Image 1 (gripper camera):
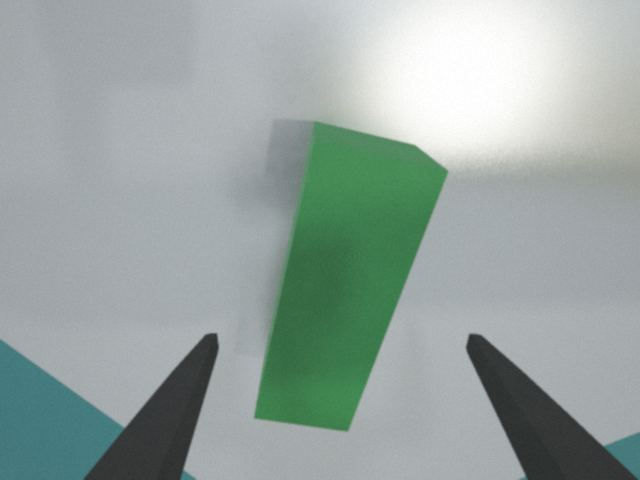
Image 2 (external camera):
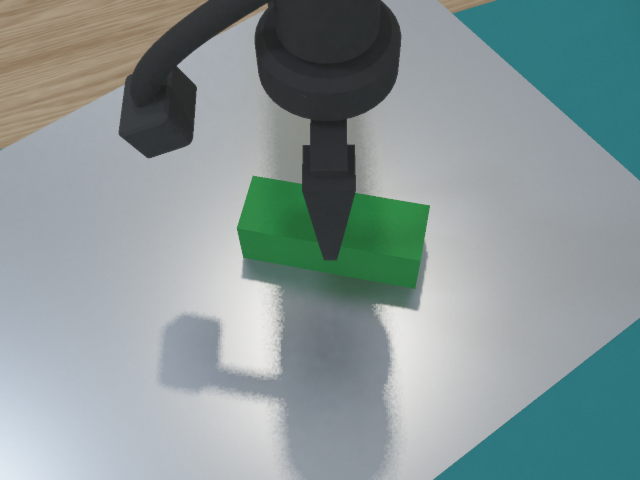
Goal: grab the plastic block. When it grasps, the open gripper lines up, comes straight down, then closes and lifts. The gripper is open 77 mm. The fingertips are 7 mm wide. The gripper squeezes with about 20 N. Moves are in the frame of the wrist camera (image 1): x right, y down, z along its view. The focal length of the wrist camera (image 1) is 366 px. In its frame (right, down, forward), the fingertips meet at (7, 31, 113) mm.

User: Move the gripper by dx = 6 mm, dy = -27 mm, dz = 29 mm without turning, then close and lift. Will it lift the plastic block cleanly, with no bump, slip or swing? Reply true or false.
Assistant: true
